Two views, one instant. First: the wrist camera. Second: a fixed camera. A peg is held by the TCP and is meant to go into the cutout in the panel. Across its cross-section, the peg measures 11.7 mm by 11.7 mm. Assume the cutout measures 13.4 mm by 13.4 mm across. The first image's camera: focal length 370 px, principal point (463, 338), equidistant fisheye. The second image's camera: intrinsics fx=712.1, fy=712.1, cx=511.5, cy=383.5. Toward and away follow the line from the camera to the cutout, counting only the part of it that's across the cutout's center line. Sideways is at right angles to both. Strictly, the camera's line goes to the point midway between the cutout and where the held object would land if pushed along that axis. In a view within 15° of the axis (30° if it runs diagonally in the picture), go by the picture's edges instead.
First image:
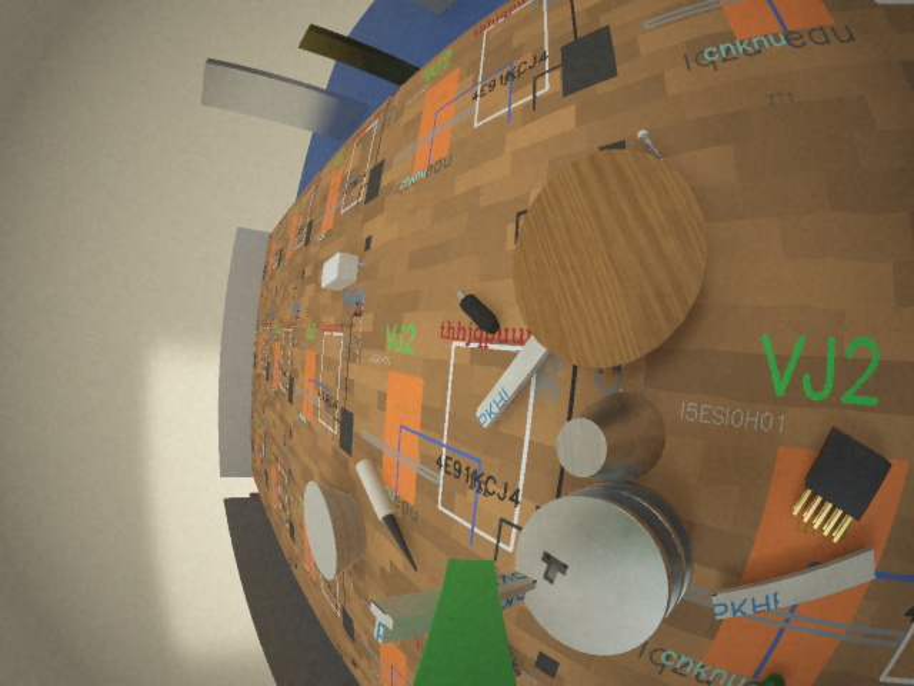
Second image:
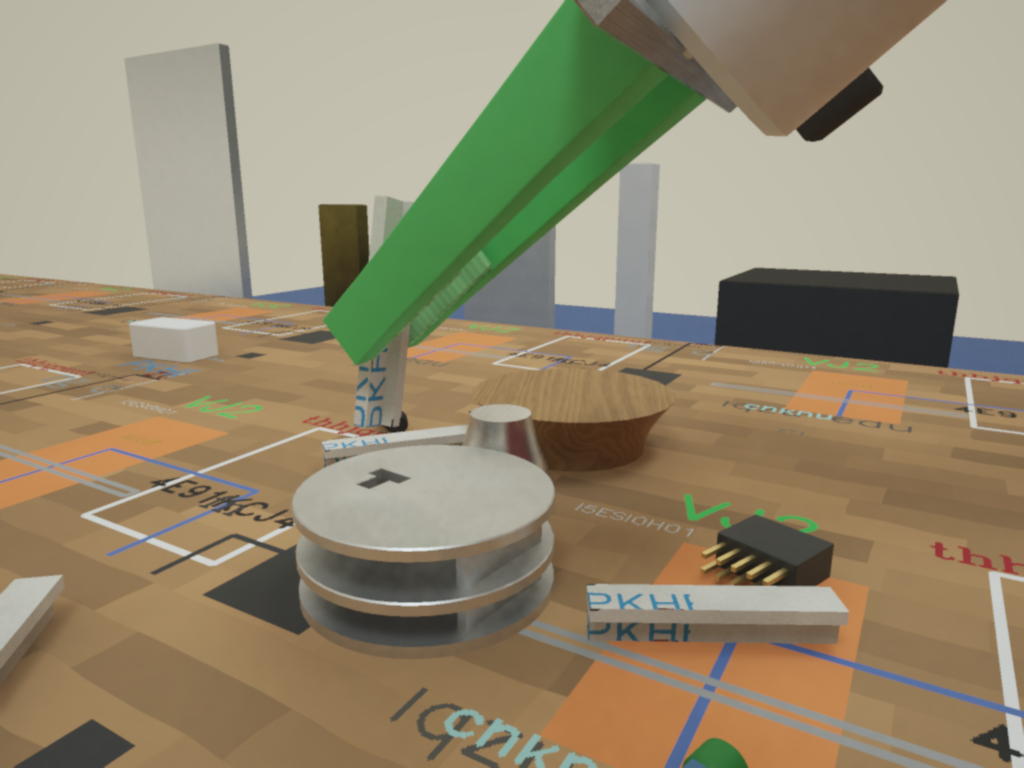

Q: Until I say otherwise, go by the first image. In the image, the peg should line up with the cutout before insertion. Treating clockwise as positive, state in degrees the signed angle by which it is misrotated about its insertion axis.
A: -12°
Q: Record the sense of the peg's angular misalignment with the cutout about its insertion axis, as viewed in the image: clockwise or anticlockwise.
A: anticlockwise
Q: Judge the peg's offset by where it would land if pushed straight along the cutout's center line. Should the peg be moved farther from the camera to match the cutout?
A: No
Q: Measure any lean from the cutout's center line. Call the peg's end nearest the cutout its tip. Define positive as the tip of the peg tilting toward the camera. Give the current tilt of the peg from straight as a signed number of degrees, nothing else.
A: -9
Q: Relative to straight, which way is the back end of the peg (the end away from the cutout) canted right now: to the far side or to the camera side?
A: Camera side
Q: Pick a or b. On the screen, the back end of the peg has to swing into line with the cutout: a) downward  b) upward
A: a
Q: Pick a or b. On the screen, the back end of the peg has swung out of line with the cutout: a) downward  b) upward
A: b
